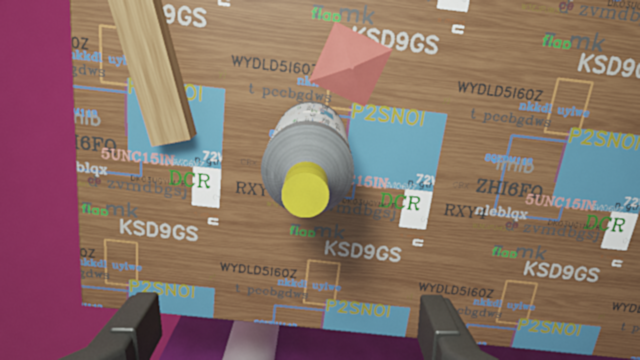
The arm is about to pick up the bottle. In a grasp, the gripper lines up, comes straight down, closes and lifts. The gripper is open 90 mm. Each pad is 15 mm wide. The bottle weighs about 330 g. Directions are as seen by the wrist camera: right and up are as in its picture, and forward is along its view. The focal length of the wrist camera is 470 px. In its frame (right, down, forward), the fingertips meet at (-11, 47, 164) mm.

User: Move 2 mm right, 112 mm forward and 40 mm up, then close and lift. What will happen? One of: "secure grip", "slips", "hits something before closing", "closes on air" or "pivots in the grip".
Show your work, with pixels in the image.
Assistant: Open fingertips: (228, 192) and (381, 193)
Their height above the table: 179 mm
Way in: clear.
Between the pads: nothing. They close 3 mm short of it.
Answer: closes on air
